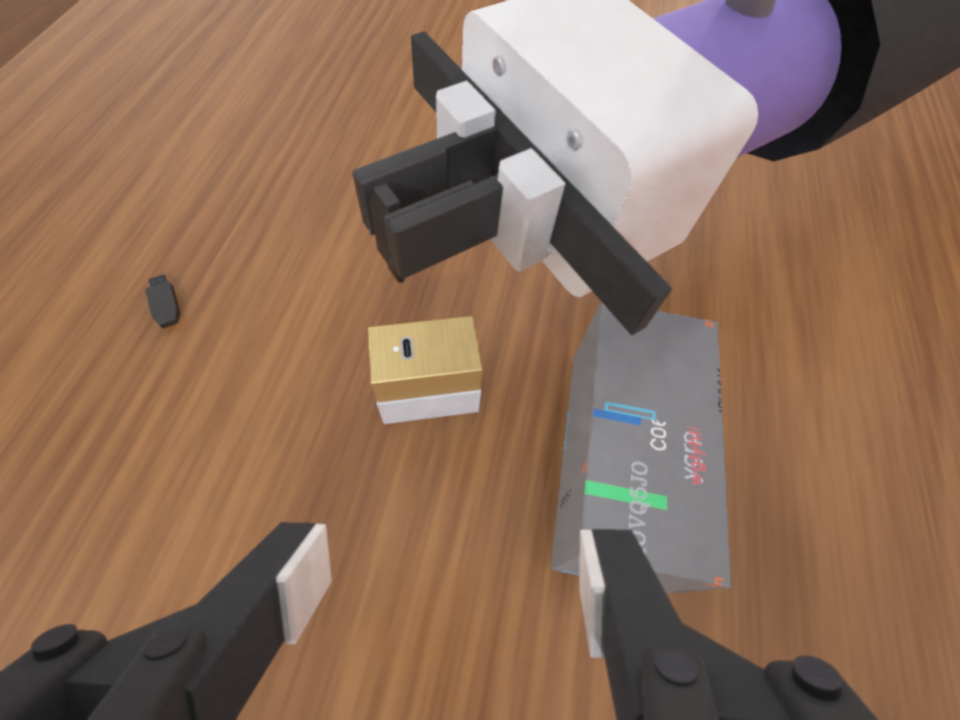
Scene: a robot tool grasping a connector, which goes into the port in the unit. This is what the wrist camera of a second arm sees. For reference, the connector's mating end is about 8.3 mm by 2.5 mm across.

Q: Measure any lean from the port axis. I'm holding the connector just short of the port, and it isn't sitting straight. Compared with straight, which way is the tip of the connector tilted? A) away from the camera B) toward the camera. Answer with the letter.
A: B

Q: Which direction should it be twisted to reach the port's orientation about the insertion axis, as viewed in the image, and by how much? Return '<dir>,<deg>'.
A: clockwise,24

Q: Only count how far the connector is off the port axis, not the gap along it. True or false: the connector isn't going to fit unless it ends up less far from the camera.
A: False

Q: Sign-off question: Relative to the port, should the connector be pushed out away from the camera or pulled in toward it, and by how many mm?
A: Out away from the camera, 1.8 mm

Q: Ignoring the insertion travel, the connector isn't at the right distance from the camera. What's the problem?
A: It's too close to the camera.
